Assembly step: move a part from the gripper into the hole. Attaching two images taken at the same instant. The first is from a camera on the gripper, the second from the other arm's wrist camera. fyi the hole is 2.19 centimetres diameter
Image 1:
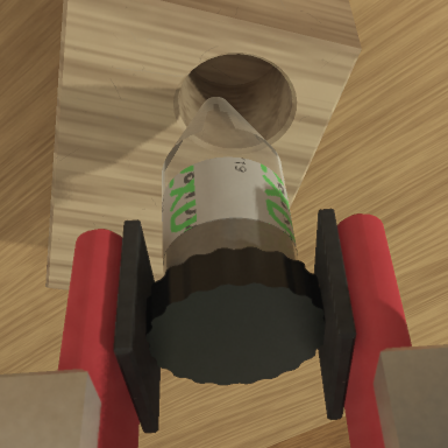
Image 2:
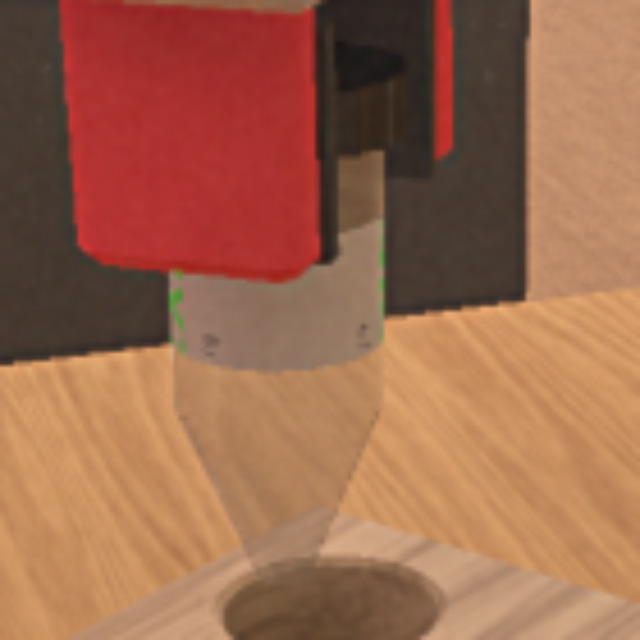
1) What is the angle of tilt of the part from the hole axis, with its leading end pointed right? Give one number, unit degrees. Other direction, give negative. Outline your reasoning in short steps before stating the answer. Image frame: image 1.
Leading end at [216, 108]
50 mm back along its center line: [238, 337]
If it were straight, that would be at [224, 338]
The difference has a component of 14.0 px right
At about 7.32 px/mm, that's 14.0 / 7.32 = 1.9 mm
Its rear end leans asin(1.9 / 50) = 2° that way, so its leading end points left
=> -2
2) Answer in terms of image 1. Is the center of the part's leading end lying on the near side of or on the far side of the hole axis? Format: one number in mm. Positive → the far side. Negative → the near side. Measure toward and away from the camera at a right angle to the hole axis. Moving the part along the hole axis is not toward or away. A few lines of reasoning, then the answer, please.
Image 1: leading end at [216, 108], hole at [235, 107]
Image 2: leading end at [282, 575], hole at [329, 605]
Let g be the gap along the axis, d the offset away from image 1's camera, and s the offset to the right in image 1
s ≈ -3.7 mm
In image 1 it looks 0.0 mm out along the axis: 0.61 g + 0.79 d + 0.02 s = 0.0
In image 2 it looks 3.1 mm out along the axis: 0.89 g - 0.18 d + 0.41 s = 3.1
Solving: g = 4.5 mm, d = -3.4 mm
=> -3.4
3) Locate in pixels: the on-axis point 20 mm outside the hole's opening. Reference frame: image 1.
[240, 180]
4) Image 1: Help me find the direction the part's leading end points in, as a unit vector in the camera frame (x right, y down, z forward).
[-0.11, -0.79, 0.60]
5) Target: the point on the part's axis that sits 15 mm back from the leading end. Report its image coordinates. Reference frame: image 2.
[279, 433]
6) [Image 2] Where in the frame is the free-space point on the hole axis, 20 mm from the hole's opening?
[324, 420]
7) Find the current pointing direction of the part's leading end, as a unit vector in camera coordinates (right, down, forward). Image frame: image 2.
[0.00, 0.91, 0.41]
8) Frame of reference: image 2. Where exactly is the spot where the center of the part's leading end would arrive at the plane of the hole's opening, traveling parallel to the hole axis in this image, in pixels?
[284, 615]
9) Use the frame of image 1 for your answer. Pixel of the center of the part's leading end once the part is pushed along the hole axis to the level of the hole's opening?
[215, 93]
